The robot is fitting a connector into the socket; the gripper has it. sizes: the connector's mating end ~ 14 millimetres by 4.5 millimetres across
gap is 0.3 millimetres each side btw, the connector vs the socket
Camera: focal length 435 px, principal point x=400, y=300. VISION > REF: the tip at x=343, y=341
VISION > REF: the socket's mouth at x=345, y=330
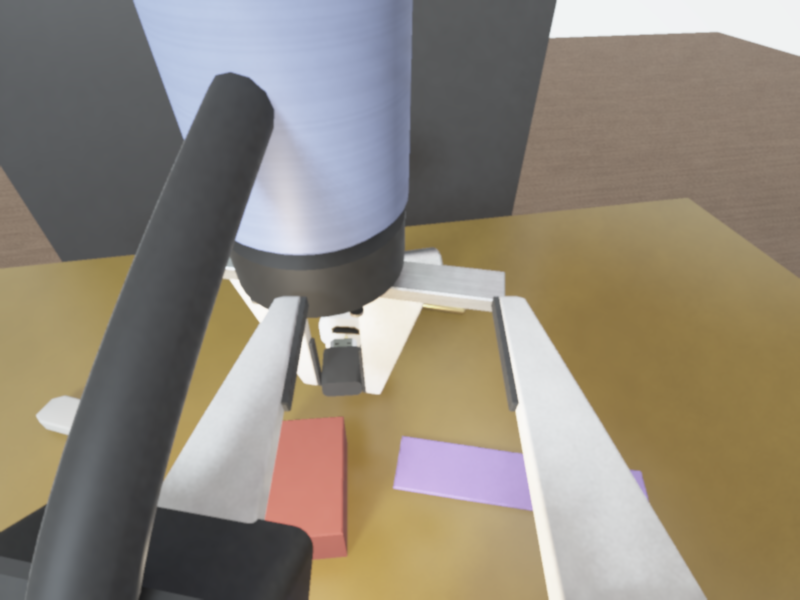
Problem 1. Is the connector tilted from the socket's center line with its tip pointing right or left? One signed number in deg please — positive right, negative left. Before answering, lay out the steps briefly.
Tip at x=343, y=341
30 mm back along its center line: x=342, y=384
If it were straight, that would be at x=333, y=387
The difference has a component of 7.6 px right
At about 2.09 px/mm, that's 7.6 / 2.09 = 3.6 mm
Its tail end leans asin(3.6 / 30) = 7° that way, so its tip points left
=> -7
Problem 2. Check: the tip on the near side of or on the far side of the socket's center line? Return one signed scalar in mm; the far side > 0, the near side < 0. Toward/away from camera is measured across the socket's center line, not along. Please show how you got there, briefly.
Tip at x=343, y=341, socket at x=345, y=330
Gap along the axis ≈ 9.1 mm
Pushed straight in, it lands at x=346, y=328
Its miss has a component of 1.5 px to the near side
Scale that way ≈ 1.24 px/mm
Offset = 1.5 / 1.24 = 1.2 mm
=> -1.2
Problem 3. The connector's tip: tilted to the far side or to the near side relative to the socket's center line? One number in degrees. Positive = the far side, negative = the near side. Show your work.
If it were straight, the connector would be seen about 49° from end-on
It's seen about 43° from end-on
Its tail end leans 49 - 43 = 6° to the near side, so its tip points to the far side
=> +6
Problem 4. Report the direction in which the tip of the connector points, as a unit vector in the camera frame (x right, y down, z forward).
[-0.08, -0.62, 0.78]
